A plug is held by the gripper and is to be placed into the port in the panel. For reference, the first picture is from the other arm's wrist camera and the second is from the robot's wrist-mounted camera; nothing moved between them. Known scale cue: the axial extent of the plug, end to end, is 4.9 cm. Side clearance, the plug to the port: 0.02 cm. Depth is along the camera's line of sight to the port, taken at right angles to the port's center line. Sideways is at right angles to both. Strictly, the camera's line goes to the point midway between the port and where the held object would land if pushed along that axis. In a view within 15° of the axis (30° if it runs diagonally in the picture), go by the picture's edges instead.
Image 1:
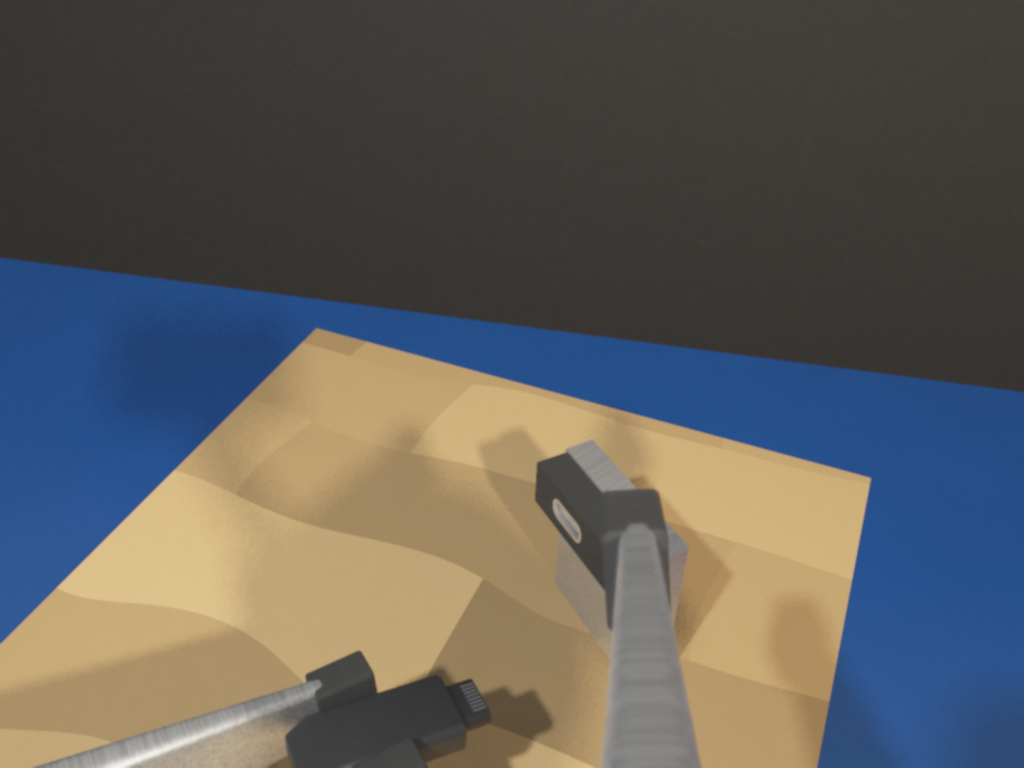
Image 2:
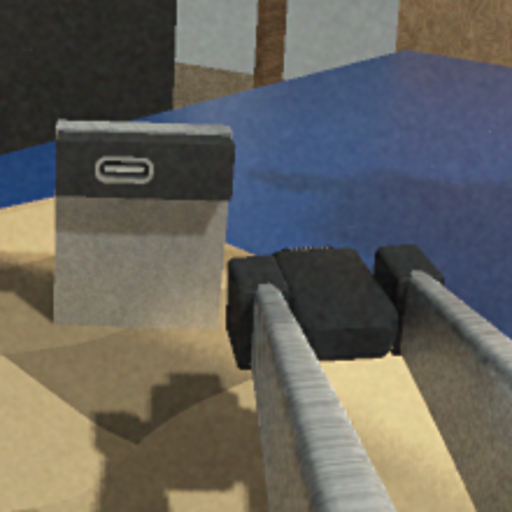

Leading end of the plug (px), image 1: x=480, y=700
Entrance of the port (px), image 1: x=566, y=520
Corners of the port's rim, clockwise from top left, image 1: x=555, y=499, x=579, y=529, x=578, y=542, x=554, y=511
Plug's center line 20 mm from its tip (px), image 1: x=407, y=725
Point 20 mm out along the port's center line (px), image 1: x=507, y=542
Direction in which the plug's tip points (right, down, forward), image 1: [0.90, -0.19, 0.39]
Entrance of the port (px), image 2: x=124, y=170
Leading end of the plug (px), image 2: x=307, y=256
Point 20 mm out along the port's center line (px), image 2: x=125, y=192
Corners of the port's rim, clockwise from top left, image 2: x=99, y=160, x=149, y=161, x=149, y=179, x=98, y=178
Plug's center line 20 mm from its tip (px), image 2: x=323, y=287
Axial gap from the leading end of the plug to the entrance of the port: 50 mm
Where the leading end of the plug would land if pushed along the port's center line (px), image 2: x=270, y=189
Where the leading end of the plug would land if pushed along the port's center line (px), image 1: x=643, y=629
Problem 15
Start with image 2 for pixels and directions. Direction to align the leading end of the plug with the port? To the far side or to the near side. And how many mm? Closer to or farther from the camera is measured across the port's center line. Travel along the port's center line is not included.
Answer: Near side, 19 mm
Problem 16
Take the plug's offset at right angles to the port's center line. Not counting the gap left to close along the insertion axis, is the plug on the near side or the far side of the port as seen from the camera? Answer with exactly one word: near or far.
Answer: far
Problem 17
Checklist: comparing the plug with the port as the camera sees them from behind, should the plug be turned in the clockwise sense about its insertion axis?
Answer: Yes
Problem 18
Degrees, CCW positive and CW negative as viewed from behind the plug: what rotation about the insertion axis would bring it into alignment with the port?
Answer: -4.8°
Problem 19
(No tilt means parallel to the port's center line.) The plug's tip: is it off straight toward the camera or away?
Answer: Away, by 4.7°.
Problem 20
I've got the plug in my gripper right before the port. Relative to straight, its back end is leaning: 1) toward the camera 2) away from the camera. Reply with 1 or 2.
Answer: 1
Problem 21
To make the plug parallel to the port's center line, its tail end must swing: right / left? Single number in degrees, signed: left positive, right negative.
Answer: -1.6
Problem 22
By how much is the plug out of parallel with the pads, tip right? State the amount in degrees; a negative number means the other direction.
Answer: +4.4
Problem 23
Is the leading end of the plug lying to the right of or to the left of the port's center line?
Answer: Right
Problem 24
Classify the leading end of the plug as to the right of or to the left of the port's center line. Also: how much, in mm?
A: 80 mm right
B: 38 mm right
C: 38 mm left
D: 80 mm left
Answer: B
